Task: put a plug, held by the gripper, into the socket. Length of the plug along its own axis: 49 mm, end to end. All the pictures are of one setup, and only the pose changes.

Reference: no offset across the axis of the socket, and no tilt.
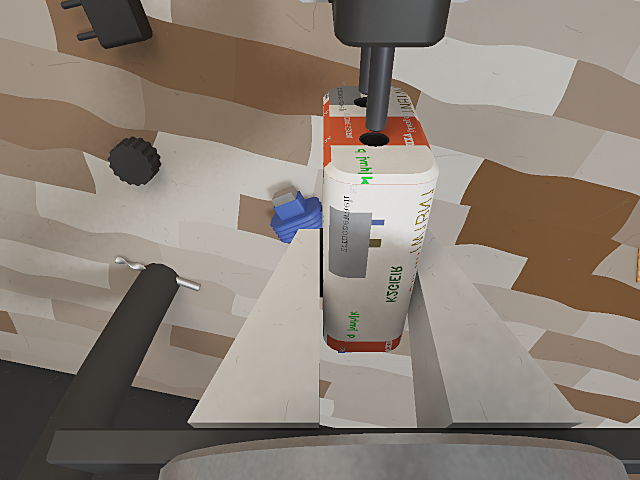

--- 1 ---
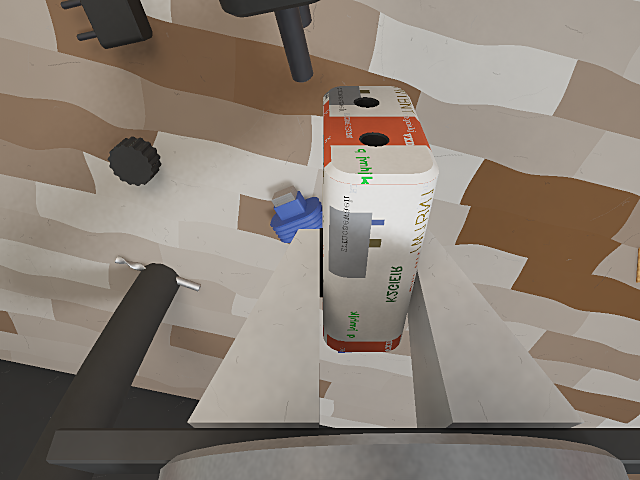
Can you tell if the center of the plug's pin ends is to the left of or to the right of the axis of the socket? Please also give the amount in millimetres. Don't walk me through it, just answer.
left, 15.3 mm
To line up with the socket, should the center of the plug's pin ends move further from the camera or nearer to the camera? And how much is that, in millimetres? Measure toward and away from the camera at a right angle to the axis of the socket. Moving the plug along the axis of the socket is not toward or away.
nearer, 3.9 mm
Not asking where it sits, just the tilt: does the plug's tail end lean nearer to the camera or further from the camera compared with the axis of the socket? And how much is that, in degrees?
nearer, 17°

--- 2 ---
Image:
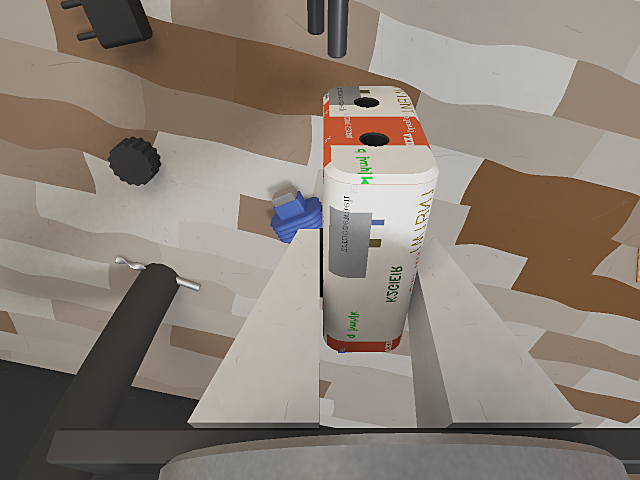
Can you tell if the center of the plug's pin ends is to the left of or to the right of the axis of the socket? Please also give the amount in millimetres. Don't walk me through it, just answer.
left, 11.3 mm
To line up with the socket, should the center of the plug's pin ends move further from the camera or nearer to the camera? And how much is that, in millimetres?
nearer, 17.7 mm
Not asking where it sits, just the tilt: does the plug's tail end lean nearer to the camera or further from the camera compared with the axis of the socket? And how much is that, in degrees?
0°

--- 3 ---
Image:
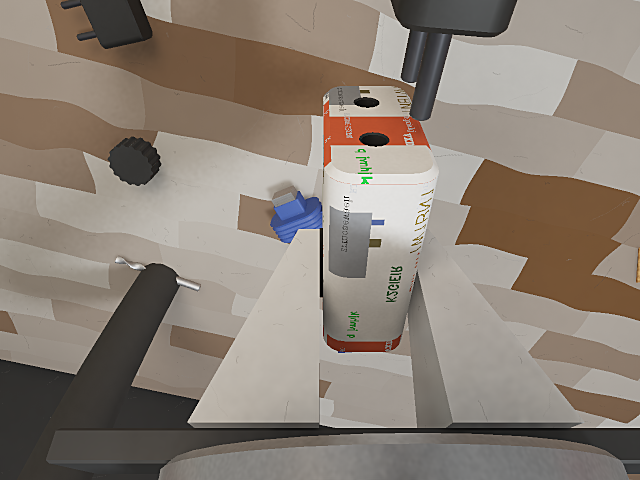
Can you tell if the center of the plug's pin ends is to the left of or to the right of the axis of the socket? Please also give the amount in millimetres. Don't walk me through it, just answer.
right, 9.1 mm
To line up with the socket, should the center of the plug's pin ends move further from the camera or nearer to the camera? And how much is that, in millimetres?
nearer, 2.1 mm
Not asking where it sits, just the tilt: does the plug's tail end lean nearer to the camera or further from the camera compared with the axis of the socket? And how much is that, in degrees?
nearer, 1°

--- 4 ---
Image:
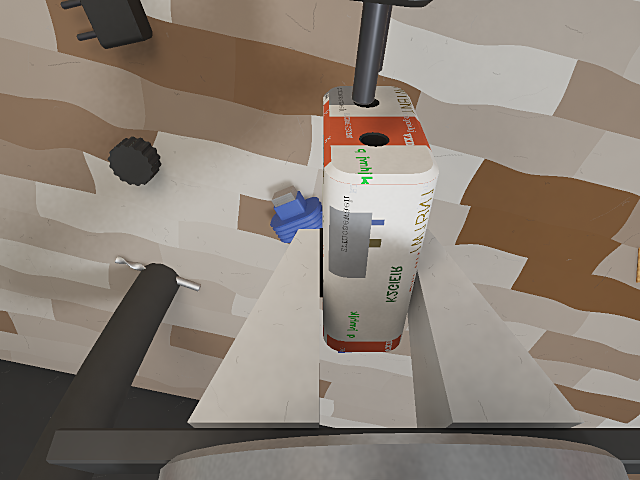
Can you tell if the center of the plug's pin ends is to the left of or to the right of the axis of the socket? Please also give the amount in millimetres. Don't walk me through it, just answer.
left, 1.1 mm
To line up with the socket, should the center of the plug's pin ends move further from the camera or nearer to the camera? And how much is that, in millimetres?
further, 1.8 mm
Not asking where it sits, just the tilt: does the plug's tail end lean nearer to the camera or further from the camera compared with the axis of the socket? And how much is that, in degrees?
further, 2°

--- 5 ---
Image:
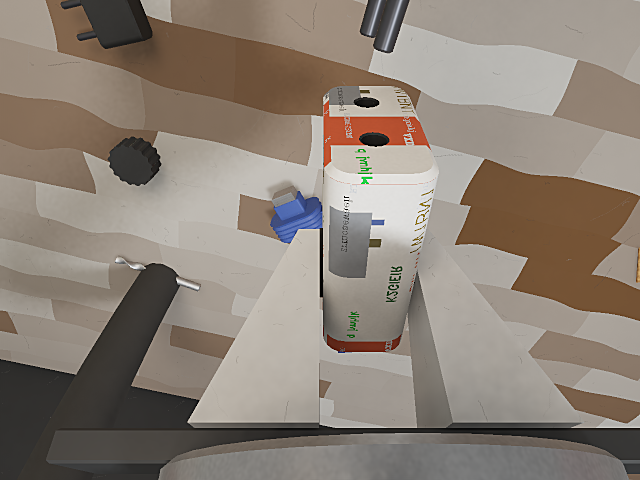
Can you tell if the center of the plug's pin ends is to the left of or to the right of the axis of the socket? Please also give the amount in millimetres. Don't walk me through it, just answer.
left, 0.6 mm
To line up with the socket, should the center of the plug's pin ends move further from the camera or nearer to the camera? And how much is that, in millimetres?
nearer, 10.9 mm
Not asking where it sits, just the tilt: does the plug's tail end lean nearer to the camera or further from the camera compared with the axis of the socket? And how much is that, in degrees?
further, 9°

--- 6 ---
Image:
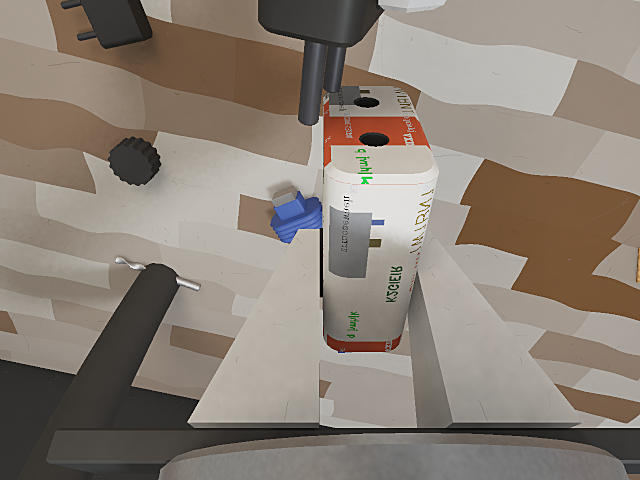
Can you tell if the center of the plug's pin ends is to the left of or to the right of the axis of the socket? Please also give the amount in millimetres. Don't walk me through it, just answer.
left, 11.4 mm
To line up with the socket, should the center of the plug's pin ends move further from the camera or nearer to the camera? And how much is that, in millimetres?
nearer, 0.8 mm
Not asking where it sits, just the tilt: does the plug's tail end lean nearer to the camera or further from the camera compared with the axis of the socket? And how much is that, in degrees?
0°

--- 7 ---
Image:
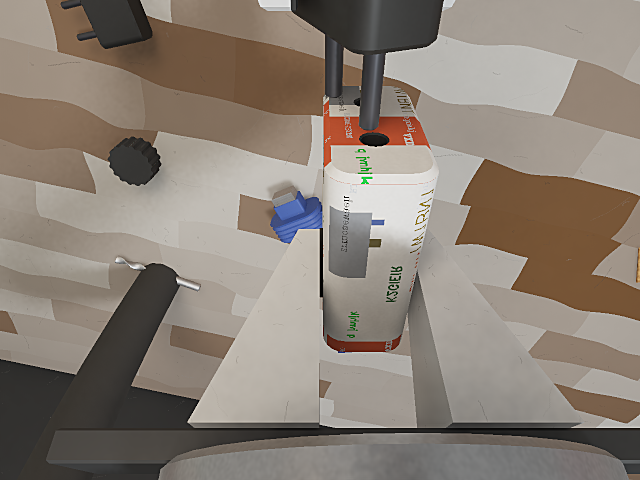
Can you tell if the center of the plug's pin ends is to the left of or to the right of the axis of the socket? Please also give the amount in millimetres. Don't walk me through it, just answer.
left, 4.9 mm
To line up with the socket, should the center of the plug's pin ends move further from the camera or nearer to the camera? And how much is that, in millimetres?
nearer, 4.1 mm
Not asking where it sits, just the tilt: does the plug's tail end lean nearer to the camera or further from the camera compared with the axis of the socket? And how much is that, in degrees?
0°
